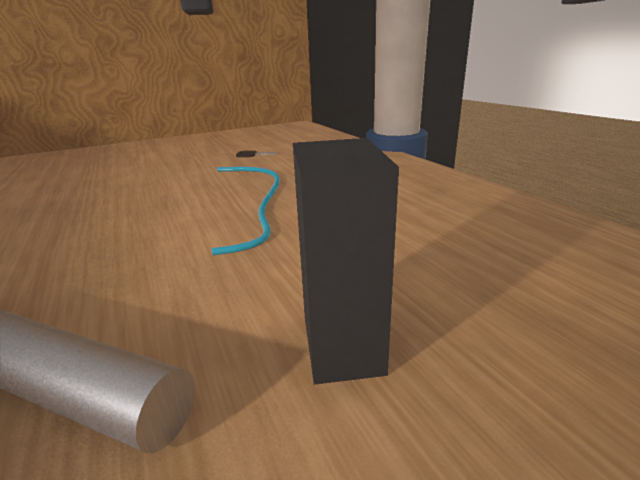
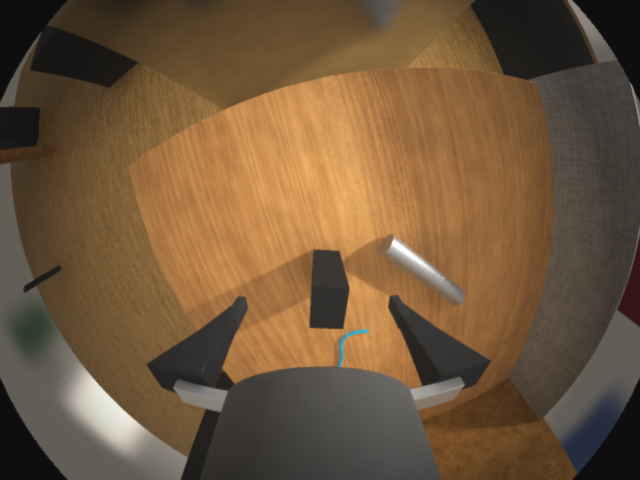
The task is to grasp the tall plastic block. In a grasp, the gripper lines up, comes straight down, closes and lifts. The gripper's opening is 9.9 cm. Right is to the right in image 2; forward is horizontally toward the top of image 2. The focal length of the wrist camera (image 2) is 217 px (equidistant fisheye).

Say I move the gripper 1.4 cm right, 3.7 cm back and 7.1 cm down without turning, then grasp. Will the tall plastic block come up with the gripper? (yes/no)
yes

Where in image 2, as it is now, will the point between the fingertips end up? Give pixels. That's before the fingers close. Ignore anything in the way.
(331, 295)

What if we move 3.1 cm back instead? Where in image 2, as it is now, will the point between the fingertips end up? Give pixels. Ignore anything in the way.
(318, 337)

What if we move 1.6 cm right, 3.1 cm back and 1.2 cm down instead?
(337, 327)
